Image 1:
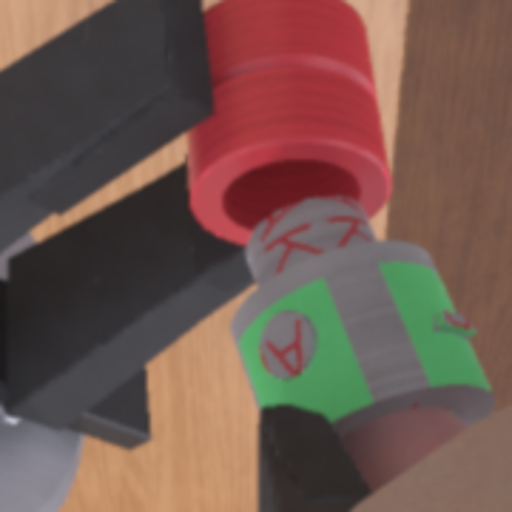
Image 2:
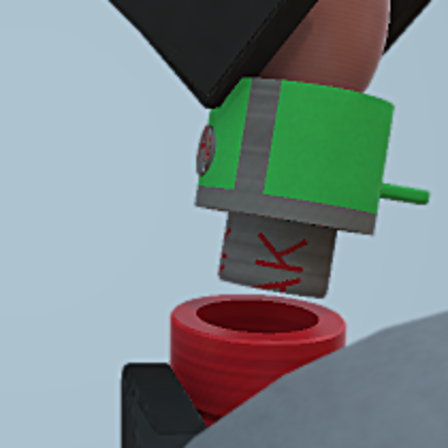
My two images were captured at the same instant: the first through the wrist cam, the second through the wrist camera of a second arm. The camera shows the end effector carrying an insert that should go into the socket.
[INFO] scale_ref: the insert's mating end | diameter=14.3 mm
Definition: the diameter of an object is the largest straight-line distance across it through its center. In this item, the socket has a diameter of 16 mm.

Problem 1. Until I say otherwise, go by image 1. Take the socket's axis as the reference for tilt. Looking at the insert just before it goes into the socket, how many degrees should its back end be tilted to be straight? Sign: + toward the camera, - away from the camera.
+3°
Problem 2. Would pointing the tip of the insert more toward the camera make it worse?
Yes
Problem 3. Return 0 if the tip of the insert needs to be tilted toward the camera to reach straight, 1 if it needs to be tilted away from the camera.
1
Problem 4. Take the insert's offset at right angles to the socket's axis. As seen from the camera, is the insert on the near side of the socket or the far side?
far
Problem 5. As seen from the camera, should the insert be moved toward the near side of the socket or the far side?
near
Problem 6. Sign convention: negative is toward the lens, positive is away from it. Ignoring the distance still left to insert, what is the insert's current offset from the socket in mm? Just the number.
1.4
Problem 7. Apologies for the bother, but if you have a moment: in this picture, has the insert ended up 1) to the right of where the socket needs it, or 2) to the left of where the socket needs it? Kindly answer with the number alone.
1
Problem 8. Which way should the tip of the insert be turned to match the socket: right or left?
Right
